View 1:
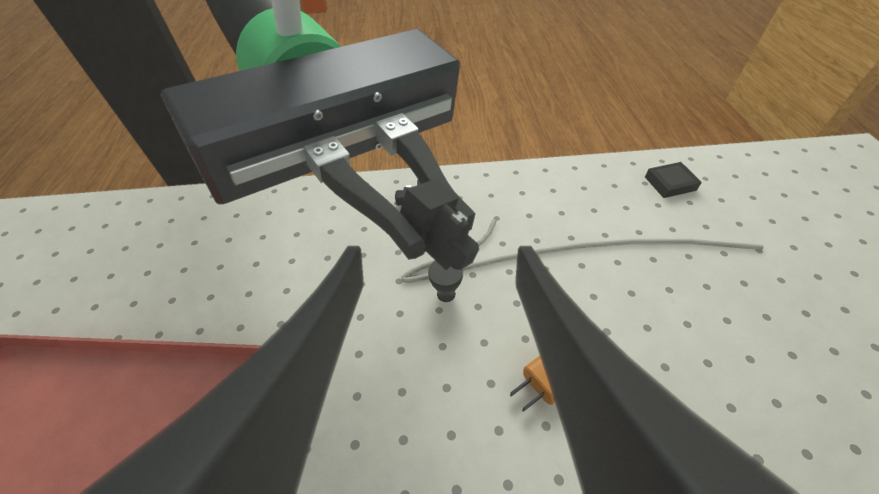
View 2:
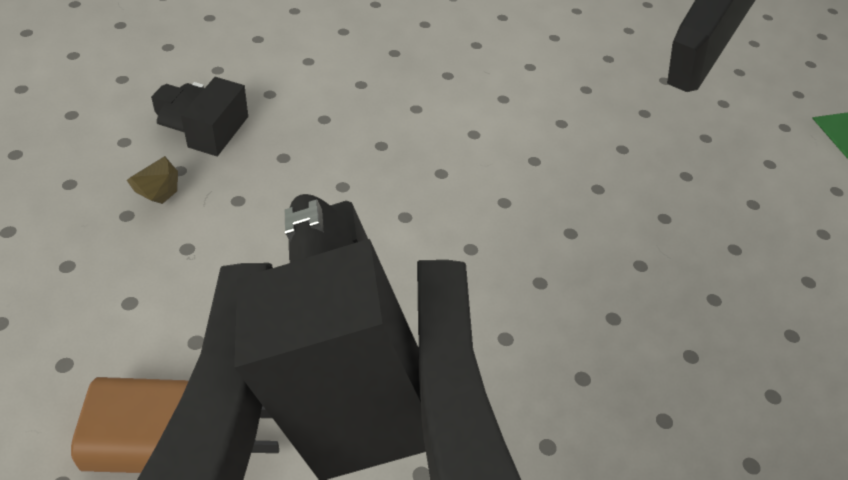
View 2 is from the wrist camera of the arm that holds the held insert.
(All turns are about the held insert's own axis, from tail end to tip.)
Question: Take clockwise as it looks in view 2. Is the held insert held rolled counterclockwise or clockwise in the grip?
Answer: counterclockwise
